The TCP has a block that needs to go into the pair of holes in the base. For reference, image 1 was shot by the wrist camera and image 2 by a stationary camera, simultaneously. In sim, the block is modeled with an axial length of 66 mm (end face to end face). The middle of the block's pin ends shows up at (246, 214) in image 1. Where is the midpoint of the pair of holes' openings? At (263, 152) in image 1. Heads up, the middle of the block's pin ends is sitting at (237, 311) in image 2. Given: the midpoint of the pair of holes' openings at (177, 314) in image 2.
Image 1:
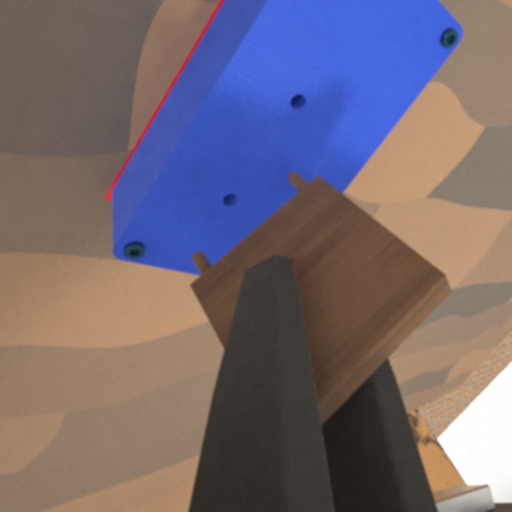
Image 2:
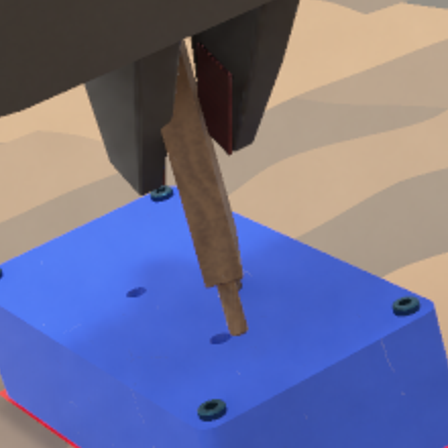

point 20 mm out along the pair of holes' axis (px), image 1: (282, 188)
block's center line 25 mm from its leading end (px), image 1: (282, 257)
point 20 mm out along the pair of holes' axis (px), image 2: (152, 236)
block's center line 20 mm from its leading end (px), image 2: (212, 224)
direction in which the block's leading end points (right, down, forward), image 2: [0.25, 0.94, 0.25]
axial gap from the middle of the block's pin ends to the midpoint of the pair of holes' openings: 4 mm
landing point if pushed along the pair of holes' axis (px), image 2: (242, 329)
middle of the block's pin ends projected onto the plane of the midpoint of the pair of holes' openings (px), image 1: (243, 206)
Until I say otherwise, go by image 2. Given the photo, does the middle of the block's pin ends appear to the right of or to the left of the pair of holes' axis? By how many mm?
right, 13 mm
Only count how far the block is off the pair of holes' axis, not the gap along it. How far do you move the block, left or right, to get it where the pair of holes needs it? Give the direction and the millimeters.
13 mm left
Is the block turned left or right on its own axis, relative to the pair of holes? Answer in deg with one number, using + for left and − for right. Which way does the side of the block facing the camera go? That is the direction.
27
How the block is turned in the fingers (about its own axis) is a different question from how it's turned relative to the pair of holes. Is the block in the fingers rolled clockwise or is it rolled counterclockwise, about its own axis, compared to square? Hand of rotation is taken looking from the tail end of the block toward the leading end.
clockwise
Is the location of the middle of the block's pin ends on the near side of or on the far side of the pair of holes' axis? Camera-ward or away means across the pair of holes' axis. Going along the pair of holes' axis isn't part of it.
near side
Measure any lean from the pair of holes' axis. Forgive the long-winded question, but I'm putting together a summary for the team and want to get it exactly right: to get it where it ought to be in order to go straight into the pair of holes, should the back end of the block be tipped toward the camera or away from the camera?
Toward
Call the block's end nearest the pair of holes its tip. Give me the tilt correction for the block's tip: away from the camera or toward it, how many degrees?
Away from the camera, 12°
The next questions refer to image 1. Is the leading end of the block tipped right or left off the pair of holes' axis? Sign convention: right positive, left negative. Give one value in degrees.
-12
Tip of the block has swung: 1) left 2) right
1
